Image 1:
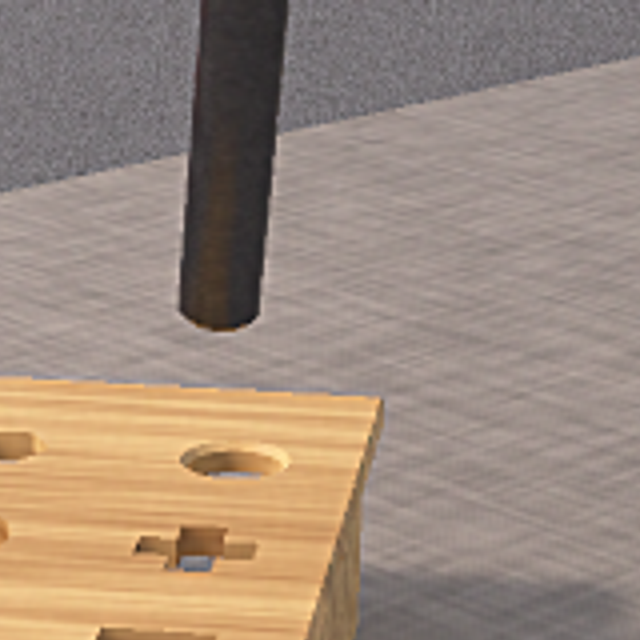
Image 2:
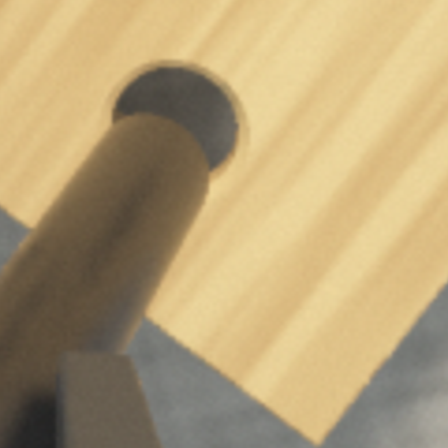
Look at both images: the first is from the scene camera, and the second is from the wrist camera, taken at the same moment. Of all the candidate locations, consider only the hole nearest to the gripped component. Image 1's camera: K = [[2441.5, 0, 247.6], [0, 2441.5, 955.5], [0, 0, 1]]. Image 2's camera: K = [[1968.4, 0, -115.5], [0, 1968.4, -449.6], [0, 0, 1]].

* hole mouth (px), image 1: (235, 459)
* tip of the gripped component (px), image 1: (217, 317)
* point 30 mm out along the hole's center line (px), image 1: (236, 186)
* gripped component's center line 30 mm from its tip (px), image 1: (242, 39)
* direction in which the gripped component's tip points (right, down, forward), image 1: [-0.09, 0.75, 0.65]
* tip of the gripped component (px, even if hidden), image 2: (153, 168)
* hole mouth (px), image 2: (174, 133)
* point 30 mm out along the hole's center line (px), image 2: (167, 279)
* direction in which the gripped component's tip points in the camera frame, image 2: [0.34, -0.04, 0.94]
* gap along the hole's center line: 16.8 mm
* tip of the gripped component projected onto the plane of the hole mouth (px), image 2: (158, 98)
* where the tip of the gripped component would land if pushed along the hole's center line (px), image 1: (217, 466)

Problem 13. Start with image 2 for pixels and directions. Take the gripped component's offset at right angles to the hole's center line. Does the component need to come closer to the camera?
No.

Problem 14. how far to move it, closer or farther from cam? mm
farther, 2.8 mm

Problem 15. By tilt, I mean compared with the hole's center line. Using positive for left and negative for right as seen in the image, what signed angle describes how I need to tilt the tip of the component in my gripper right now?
11°
